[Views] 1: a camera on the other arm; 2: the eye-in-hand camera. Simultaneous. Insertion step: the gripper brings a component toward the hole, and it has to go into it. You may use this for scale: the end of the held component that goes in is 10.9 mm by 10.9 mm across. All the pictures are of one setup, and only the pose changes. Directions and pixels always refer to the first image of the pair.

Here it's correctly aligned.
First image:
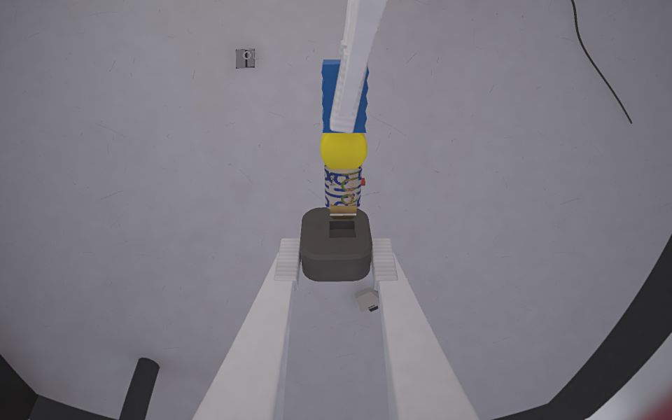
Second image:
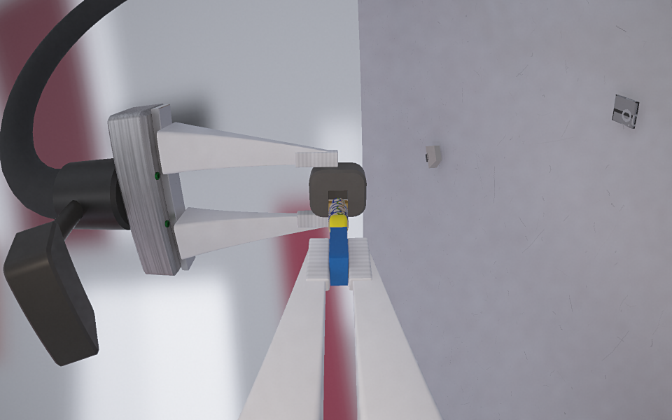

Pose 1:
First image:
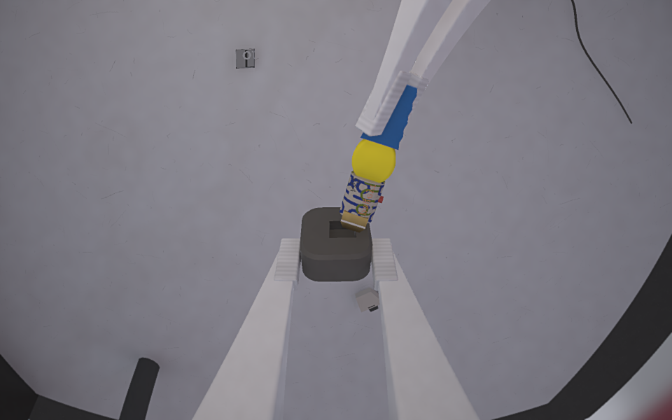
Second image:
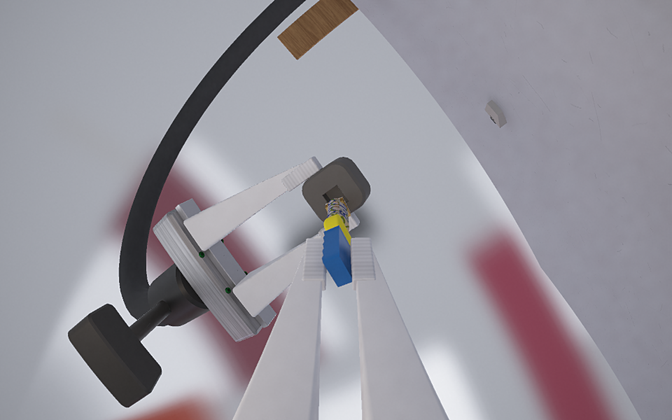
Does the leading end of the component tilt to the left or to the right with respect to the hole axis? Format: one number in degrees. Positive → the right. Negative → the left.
-14.3

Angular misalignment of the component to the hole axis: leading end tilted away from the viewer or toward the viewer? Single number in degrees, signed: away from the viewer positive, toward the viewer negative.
-11.4

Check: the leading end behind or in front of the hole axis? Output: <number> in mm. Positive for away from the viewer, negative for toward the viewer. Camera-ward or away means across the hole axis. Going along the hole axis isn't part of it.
-0.2

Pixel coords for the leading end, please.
[352, 226]

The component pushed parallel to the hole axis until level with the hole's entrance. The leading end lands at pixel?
[352, 229]

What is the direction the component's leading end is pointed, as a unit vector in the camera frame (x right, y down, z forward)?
[-0.26, 0.86, 0.45]

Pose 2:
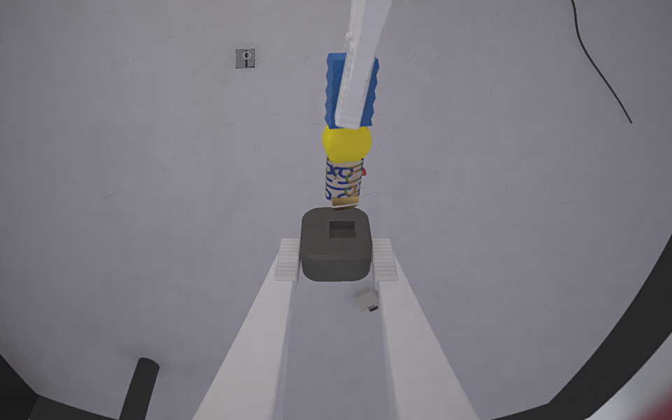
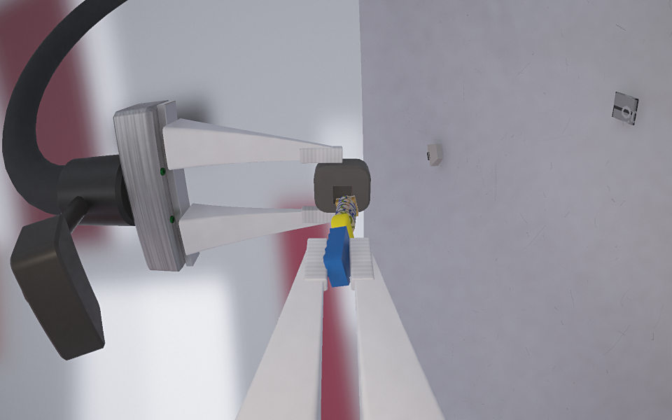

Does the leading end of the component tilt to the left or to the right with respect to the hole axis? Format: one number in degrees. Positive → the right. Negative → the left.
-2.8

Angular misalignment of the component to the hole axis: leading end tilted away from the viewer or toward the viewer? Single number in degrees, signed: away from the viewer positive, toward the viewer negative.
+5.9

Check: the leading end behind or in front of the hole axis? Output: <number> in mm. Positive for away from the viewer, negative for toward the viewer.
+2.9

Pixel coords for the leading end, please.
[341, 203]

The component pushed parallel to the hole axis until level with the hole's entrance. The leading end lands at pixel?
[341, 224]

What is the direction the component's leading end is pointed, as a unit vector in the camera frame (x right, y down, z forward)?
[-0.05, 0.72, 0.70]

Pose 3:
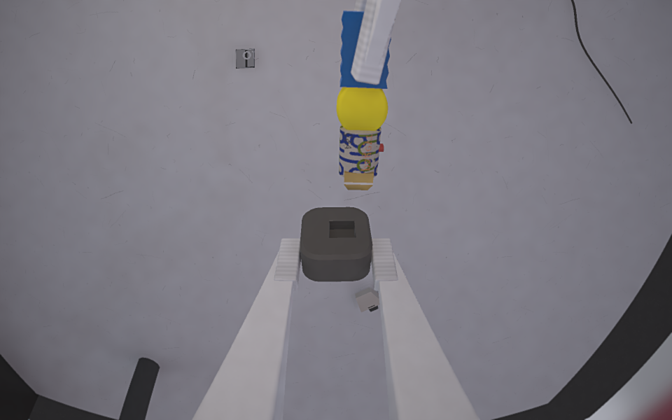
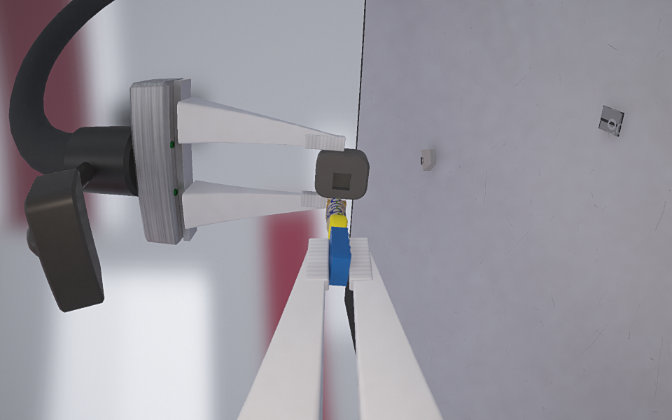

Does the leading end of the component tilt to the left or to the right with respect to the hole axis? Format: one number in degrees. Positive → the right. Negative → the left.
-0.9

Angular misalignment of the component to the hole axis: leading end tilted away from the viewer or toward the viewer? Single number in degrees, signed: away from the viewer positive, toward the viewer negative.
-1.9

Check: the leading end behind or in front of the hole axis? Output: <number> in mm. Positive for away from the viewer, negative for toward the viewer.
-3.3

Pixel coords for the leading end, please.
[357, 184]

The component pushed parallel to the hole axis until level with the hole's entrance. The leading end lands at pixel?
[354, 233]

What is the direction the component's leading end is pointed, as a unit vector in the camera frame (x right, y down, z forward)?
[-0.02, 0.80, 0.59]

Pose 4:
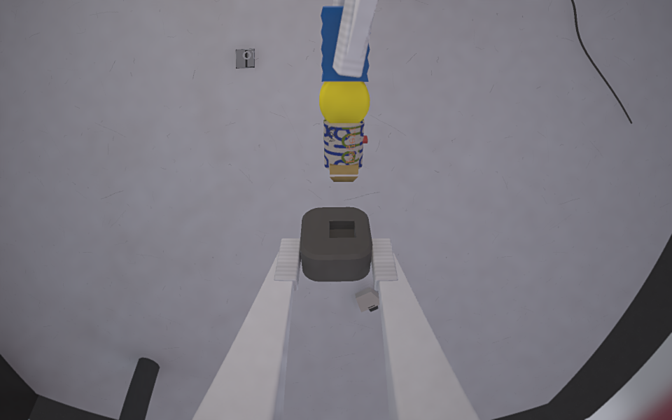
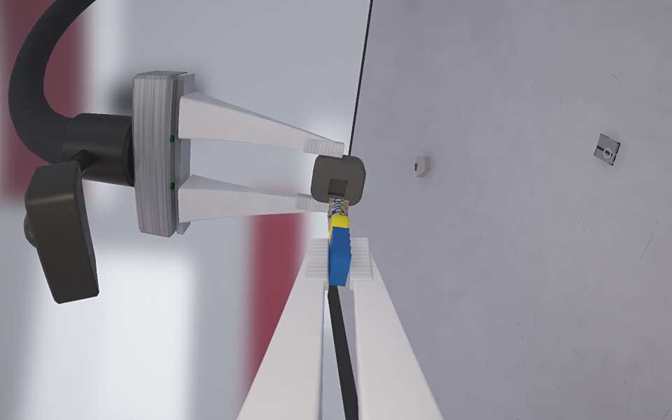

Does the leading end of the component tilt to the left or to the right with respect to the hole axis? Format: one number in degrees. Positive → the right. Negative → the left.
0.0

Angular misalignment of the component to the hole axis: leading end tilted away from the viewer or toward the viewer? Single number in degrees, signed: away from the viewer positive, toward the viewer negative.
-0.3

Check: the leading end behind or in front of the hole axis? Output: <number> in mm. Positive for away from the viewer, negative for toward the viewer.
+0.1

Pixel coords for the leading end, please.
[343, 176]

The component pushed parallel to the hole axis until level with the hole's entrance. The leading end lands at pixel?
[342, 228]

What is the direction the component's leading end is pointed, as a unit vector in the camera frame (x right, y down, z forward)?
[0.00, 0.79, 0.62]

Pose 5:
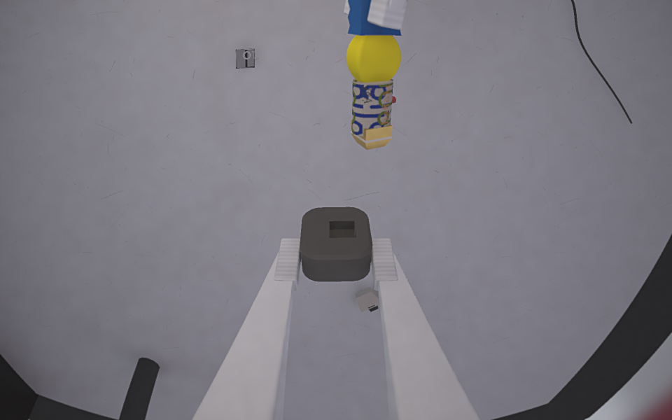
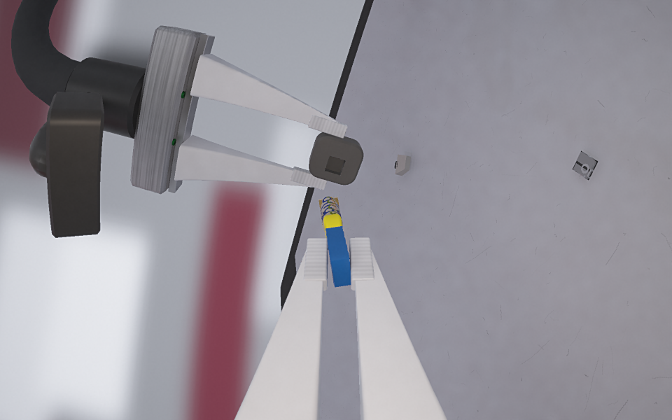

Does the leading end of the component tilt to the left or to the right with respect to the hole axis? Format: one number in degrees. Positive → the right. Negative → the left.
+0.5

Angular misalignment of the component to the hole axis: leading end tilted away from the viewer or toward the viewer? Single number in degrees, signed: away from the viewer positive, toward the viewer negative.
-3.3

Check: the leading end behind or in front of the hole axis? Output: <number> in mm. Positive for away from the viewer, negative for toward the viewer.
-1.9

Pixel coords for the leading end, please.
[370, 144]

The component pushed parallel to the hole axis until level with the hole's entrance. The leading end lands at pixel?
[364, 232]

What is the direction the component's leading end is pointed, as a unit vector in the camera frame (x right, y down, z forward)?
[0.00, 0.82, 0.57]
